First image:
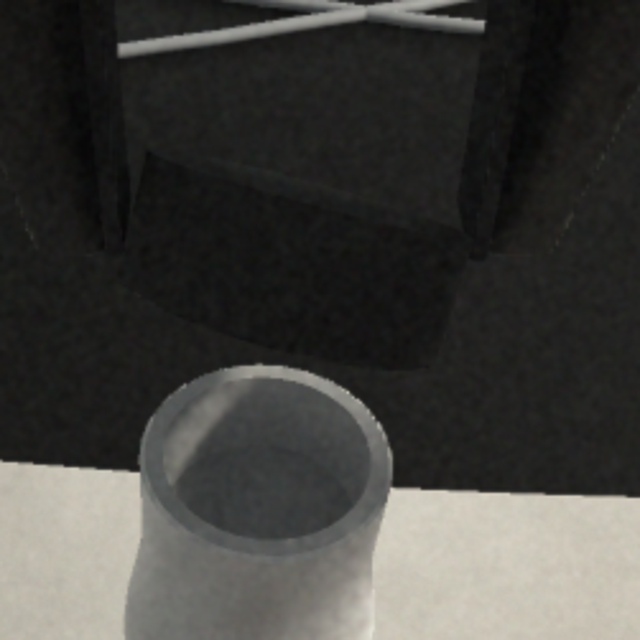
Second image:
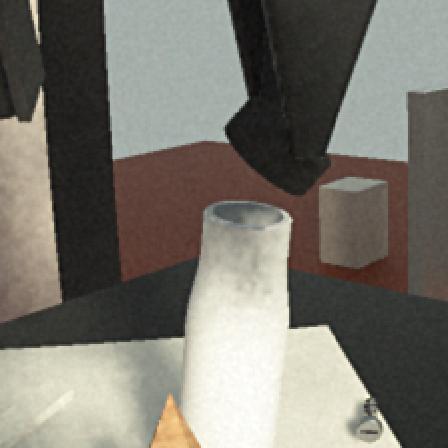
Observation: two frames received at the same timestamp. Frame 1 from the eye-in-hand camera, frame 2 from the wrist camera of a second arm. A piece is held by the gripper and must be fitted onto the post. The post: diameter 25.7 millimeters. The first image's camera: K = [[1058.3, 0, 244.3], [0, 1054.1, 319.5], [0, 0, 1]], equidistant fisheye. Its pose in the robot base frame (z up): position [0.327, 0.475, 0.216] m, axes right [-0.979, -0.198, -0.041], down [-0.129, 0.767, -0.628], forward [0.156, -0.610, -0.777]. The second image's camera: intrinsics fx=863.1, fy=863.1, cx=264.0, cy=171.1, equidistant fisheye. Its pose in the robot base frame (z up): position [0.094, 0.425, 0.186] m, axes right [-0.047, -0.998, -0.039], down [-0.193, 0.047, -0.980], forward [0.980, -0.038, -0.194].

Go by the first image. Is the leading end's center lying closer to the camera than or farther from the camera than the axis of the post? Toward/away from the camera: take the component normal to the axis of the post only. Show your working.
The first image: leading end at (278, 314), post at (267, 453)
The second image: leading end at (264, 160), post at (248, 213)
Let g be the gap along the axis, d the offset away from the first image's camera, and s the offset to the right in the first image
s ≈ -0.4 mm
In the first image it looks 12.8 mm out along the axis: 0.63 g + 0.78 d = 12.8
In the second image it looks 15.8 mm out along the axis: 0.95 g + 0.05 d - 0.3 s = 15.8
Solving: g = 16.3 mm, d = 3.2 mm
Answer: Farther

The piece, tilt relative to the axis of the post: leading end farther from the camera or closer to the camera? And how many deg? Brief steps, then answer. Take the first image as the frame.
If it were straight, the piece would be seen about 47° from end-on
It's seen about 79° from end-on
Its rear end leans 79 - 47 = 32° farther from the camera, so its leading end points closer to the camera
Answer: Closer, 32°

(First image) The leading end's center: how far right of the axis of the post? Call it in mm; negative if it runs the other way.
-0.4

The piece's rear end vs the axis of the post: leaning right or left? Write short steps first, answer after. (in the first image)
Leading end at (278, 314)
10 mm back along its center line: (307, 209)
If it were straight, that would be at (286, 229)
The difference has a component of 18.7 px right
At about 11.45 px/mm, that's 18.7 / 11.45 = 1.6 mm
Its rear end leans asin(1.6 / 10) = 9° that way, so its leading end points left
Answer: Right
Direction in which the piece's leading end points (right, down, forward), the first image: [-0.26, 0.95, 0.20]
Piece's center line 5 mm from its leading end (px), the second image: (275, 147)
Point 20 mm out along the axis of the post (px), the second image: (254, 147)
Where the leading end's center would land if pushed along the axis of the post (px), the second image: (258, 213)
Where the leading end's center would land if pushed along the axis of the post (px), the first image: (266, 428)
